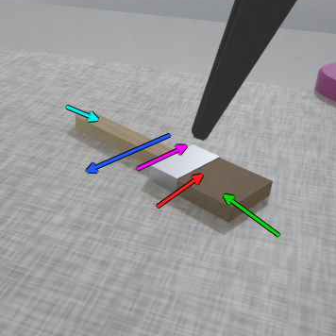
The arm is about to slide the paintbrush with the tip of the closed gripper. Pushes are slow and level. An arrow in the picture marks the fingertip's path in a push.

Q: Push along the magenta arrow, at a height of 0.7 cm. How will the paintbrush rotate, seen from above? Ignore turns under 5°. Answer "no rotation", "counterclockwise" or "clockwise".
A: clockwise
